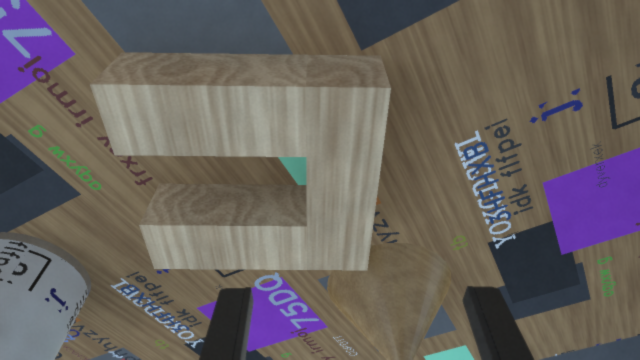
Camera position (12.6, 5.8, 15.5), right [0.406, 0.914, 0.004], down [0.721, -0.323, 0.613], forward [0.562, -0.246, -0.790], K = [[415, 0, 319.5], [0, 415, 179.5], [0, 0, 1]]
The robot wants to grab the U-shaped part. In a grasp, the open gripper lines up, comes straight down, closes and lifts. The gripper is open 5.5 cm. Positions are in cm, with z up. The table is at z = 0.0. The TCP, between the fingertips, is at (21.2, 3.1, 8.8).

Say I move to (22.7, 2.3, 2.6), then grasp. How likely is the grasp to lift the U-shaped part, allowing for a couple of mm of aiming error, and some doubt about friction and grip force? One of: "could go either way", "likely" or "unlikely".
could go either way

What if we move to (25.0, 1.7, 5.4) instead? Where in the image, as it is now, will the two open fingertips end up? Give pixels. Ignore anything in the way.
(281, 286) and (424, 285)

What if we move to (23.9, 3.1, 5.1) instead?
(302, 253) and (452, 252)

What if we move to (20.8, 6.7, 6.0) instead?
(367, 173) and (560, 172)

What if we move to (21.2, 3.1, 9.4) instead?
(250, 313) and (471, 312)

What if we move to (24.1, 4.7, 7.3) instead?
(347, 293) and (520, 292)

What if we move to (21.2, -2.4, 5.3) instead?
(130, 252) and (283, 251)
